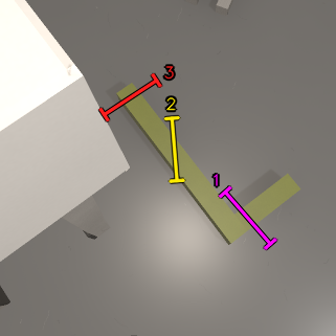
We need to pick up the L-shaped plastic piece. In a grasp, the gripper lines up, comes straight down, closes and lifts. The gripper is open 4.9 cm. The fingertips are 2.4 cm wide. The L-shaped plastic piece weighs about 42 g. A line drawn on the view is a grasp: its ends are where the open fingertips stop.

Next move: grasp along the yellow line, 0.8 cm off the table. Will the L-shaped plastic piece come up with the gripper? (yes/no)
no
